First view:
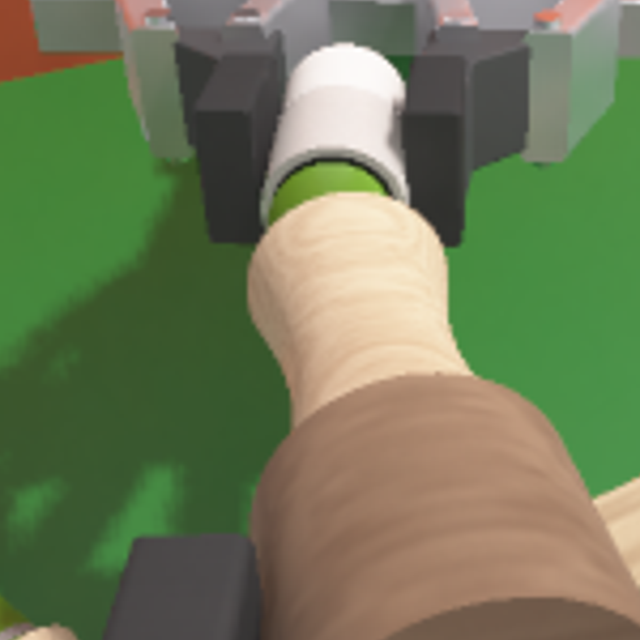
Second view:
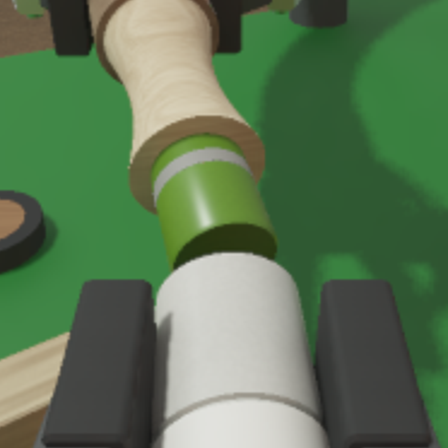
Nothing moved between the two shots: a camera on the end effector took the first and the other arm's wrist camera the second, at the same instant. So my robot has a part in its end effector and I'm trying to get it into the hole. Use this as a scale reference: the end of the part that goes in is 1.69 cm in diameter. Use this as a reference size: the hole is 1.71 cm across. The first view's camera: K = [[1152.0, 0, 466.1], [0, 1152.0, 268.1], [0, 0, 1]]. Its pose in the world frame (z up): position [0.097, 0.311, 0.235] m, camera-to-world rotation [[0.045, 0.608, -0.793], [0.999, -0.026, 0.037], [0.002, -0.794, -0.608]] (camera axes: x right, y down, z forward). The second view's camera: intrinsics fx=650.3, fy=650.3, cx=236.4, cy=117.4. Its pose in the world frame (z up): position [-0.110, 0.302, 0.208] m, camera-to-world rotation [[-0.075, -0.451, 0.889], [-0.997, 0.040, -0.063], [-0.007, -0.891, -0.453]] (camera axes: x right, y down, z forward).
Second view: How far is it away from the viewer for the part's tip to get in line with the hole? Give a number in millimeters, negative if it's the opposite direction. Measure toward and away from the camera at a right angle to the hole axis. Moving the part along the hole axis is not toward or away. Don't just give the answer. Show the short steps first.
The second view: tip at [225, 260], hole at [227, 305]
The first view: tip at [329, 219], hole at [334, 212]
Let g be the gap along the axis, d the offset away from the second view's camera, and s the offset to the right in the second view
s ≈ 0.3 mm
In the second view it looks 6.5 mm out along the axis: 0.75 g - 0.66 d = 6.5
In the first view it looks 1.1 mm out along the axis: 0.49 g + 0.87 d + 0.09 s = 1.1
Solving: g = 6.5 mm, d = -2.4 mm
Final answer: 2.4
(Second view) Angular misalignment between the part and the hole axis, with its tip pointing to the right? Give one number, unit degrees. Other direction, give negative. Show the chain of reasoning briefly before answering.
Tip at [225, 260]
50 mm back along its center line: [169, 76]
If it were straight, that would be at [211, 93]
The difference has a component of 40.0 px to the left
At about 4.72 px/mm, that's 40.0 / 4.72 = 8.5 mm
Its tail end leans asin(8.5 / 50) = 10° that way, so its tip points to the right
Final answer: 10
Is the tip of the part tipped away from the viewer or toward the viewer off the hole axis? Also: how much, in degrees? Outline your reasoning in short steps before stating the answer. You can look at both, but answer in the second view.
Tip at [225, 260]
50 mm back along its center line: [169, 76]
If it were straight, that would be at [211, 93]
The difference has a component of 22.8 px toward the viewer
At about 4.12 px/mm, that's 22.8 / 4.12 = 5.5 mm
Its tail end leans asin(5.5 / 50) = 6° that way, so its tip points away from the viewer
Final answer: away, 6 deg
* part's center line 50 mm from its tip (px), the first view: [388, 419]
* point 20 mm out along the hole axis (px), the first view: [326, 289]
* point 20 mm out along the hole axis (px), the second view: [220, 214]
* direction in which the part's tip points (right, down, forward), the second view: [0.25, 0.60, -0.76]
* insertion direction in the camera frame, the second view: [0.07, 0.53, -0.84]
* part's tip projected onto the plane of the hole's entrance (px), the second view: [228, 293]
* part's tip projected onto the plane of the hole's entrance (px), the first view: [332, 196]
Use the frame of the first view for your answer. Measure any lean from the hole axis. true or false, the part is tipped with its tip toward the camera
false
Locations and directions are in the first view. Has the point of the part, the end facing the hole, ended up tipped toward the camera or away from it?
Away from it
